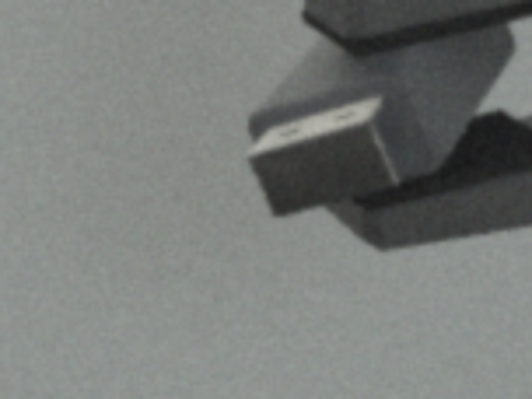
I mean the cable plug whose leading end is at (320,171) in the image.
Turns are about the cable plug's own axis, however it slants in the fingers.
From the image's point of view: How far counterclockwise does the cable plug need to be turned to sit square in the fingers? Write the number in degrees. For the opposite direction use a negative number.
-19
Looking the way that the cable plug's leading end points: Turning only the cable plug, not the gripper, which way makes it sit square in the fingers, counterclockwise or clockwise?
Counterclockwise
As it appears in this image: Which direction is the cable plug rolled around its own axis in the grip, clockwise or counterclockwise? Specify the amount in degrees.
Counterclockwise, 19°
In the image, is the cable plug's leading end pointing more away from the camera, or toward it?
Toward
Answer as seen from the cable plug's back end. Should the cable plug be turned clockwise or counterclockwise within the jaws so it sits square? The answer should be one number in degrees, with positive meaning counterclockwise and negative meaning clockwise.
19
